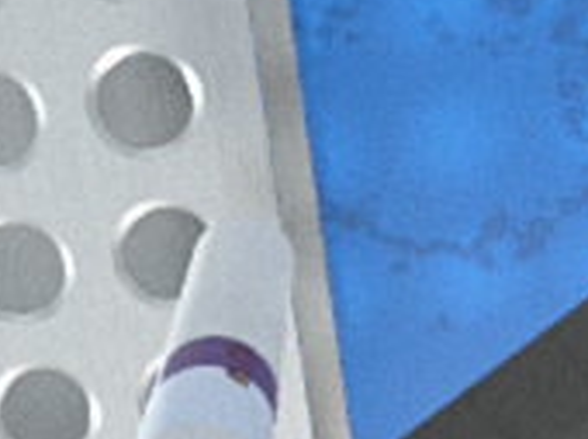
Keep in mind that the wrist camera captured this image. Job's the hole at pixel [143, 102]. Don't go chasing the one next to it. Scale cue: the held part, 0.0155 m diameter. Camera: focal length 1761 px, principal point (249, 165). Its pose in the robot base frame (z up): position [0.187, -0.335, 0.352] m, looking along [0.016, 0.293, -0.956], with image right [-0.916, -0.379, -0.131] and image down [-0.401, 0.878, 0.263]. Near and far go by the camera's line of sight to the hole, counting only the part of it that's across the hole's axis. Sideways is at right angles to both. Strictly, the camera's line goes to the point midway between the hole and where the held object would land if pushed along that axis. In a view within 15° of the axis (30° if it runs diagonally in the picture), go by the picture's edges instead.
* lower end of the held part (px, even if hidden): (244, 261)
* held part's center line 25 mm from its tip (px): (232, 318)
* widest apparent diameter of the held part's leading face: 91 px
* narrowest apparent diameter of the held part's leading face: 85 px
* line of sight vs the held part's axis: 19°
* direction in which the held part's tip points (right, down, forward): [0.07, -0.26, 0.96]
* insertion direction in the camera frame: [0.13, -0.26, 0.96]
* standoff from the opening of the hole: 19.6 mm
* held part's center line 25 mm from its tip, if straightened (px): (220, 318)
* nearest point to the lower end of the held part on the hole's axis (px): (118, 132)
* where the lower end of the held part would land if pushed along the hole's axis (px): (260, 223)

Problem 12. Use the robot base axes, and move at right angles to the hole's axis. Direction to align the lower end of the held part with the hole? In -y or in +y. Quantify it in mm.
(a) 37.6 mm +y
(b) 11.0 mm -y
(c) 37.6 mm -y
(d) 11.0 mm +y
b

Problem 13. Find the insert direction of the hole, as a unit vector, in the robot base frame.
[0.00, 0.00, -1.00]

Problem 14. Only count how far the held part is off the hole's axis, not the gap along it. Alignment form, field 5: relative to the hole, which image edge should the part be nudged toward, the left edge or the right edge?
Left edge

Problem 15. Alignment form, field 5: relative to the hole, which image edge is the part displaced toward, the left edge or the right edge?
Right edge

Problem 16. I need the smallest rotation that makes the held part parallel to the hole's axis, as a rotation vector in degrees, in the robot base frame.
[-2, 3, 0]

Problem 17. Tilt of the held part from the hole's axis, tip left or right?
left

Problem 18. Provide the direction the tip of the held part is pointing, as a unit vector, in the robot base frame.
[0.06, 0.03, -1.00]

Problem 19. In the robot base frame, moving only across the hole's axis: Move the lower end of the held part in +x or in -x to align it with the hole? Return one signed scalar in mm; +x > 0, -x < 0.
25.3

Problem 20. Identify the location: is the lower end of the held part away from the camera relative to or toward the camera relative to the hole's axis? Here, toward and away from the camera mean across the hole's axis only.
away

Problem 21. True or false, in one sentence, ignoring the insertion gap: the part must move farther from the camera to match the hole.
False, it must not move farther from the camera.

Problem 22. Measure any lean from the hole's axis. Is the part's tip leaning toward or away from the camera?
It's leaning away from the camera.

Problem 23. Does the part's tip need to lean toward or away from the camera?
It needs to lean toward the camera.
